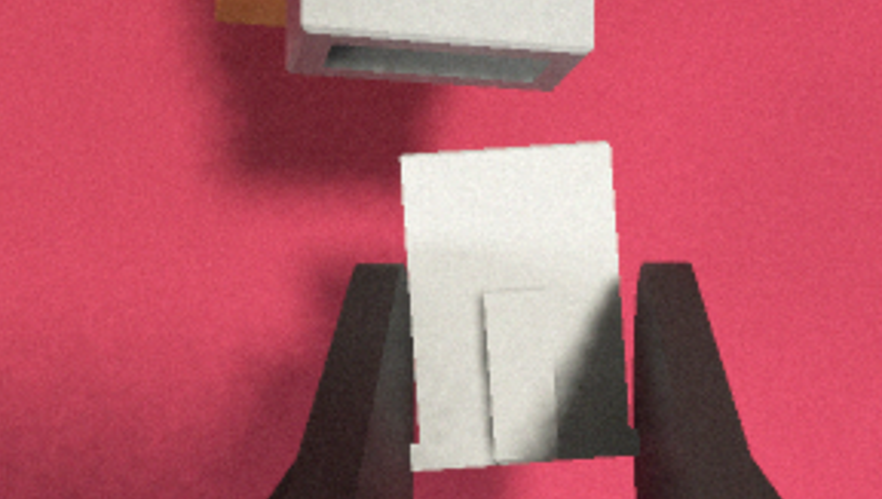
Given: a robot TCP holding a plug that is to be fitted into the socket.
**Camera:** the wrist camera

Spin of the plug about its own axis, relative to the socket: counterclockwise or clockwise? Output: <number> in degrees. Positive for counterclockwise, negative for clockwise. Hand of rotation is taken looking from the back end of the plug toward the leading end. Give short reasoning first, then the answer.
Across its leading end, its midline runs from [401, 160] to [607, 146]
Matched to the socket, that would run from [403, 155] to [602, 151]
So it's rolled about 13° counterclockwise
Final answer: +13

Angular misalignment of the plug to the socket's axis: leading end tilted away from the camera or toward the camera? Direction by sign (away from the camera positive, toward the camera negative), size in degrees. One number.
-3

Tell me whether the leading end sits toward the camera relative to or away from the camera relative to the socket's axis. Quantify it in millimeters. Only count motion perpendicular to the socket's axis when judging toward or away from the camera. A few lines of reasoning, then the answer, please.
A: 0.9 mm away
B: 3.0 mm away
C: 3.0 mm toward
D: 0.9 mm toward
Leading end at [504, 153], socket at [436, 64]
Gap along the axis ≈ 5.9 mm
Pushed straight in, it lands at [504, 76]
Its miss has a component of 12.2 px away from the camera
Scale that way ≈ 4.05 px/mm
Offset = 12.2 / 4.05 = 3.0 mm
Final answer: B

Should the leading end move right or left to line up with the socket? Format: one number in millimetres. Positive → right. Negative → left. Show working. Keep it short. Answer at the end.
Leading end at [504, 153], socket at [436, 64]
Gap along the axis ≈ 5.9 mm
Pushed straight in, it lands at [504, 76]
Its miss has a component of 67.6 px right
Scale that way ≈ 13.42 px/mm
Offset = 67.6 / 13.42 = 5.0 mm
Final answer: -5.0

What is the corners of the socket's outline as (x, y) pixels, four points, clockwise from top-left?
[332, 43], [552, 60], [532, 82], [322, 67]

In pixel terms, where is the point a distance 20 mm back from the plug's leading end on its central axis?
[523, 418]

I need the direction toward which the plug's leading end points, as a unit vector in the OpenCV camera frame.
[-0.07, -1.00, 0.01]

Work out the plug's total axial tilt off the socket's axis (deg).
5 degrees
